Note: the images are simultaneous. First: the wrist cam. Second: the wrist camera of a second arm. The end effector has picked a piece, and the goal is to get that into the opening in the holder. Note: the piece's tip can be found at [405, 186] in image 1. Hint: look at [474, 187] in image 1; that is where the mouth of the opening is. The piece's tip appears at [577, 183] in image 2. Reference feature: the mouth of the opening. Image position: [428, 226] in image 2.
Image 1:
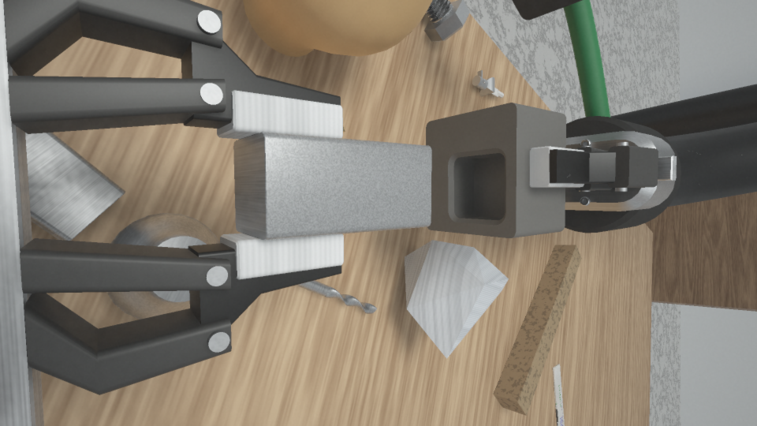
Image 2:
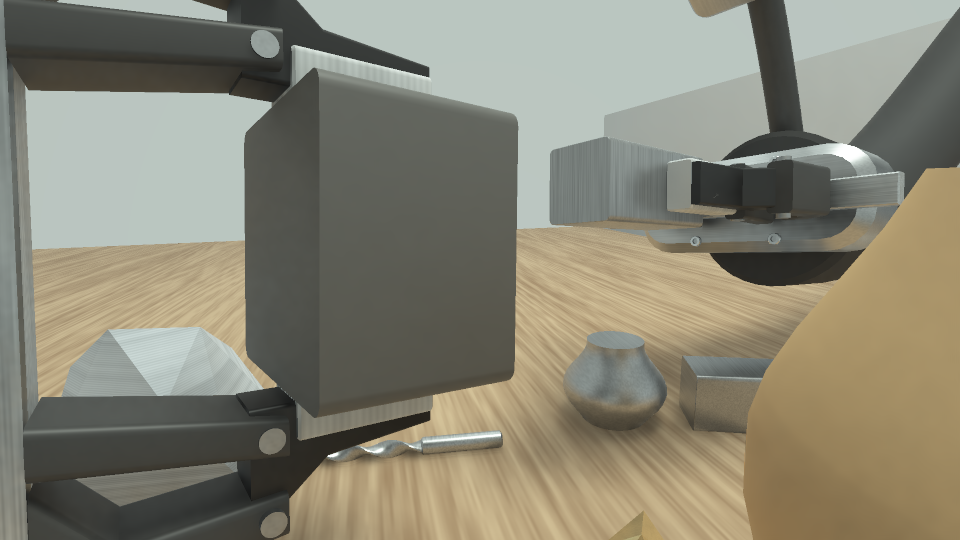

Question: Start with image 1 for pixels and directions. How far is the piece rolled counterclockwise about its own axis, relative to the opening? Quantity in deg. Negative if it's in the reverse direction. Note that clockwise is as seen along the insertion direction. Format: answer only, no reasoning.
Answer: -1

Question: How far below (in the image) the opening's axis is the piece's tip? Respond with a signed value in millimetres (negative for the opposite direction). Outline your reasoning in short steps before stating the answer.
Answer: Tip at [405, 186], opening at [474, 187]
Gap along the axis ≈ 54.3 mm
Pushed straight in, it lands at [504, 186]
Its miss has a component of 0.9 px toward the top of the picture
Scale that way ≈ 2.3 px/mm
Offset = 0.9 / 2.3 = 0.4 mm
Answer: -0.4

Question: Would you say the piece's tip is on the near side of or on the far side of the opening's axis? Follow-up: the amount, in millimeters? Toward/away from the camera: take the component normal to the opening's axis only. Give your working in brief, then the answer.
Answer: Image 1: tip at [405, 186], opening at [474, 187]
Image 2: tip at [577, 183], opening at [428, 226]
Let g be the gap along the axis, d the offset away from image 1's camera, and s the offset downward in image 1
s ≈ -0.4 mm
In image 1 it looks 22.6 mm out along the axis: 0.64 g + 0.77 d = 22.6
In image 2 it looks 46.6 mm out along the axis: 0.87 g + 0.04 d - 0.5 s = 46.6
Solving: g = 54.0 mm, d = -15.6 mm
Answer: 15.6 mm to the near side
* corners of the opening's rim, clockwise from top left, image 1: [451, 157], [502, 152], [502, 220], [451, 217]
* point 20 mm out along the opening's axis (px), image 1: [443, 187]
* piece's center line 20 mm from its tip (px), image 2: [617, 188]
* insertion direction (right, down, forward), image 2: [-0.81, 0.01, -0.59]
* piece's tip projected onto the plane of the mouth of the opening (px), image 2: [428, 163]

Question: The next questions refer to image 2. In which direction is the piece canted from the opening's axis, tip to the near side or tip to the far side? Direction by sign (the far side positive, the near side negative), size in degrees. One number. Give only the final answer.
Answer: 0
